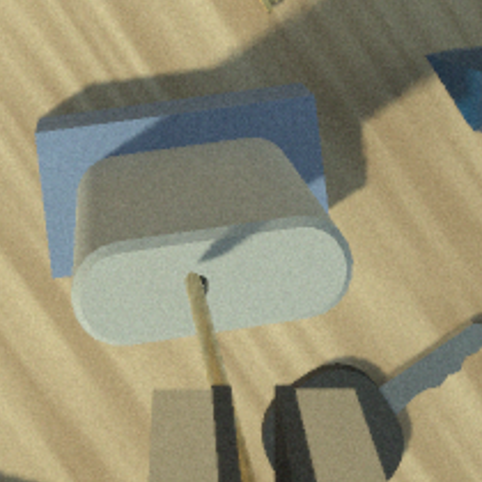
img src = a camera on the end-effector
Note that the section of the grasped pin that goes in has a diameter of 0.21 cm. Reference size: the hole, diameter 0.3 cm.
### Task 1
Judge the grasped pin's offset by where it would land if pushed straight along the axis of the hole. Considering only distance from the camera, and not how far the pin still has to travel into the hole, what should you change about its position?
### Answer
Move it farther from the camera
